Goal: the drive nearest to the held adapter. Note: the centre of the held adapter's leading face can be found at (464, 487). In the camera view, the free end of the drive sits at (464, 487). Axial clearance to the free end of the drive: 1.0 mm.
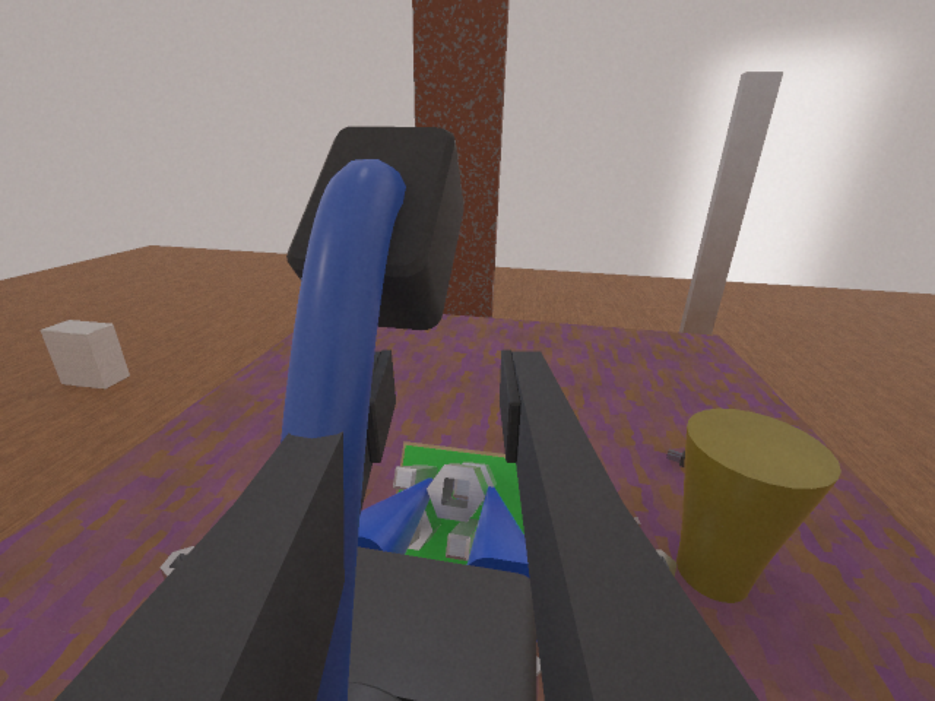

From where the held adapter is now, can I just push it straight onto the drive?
Yes. It's lined up and straight, so push it straight on.
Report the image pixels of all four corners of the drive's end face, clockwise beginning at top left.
(456, 476), (474, 479), (472, 498), (454, 496)
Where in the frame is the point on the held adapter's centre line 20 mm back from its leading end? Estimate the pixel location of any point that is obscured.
(459, 490)
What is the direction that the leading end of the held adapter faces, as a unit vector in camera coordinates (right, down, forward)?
[0.12, 0.23, 0.97]
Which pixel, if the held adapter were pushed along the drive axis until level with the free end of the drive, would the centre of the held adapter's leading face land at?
(464, 487)
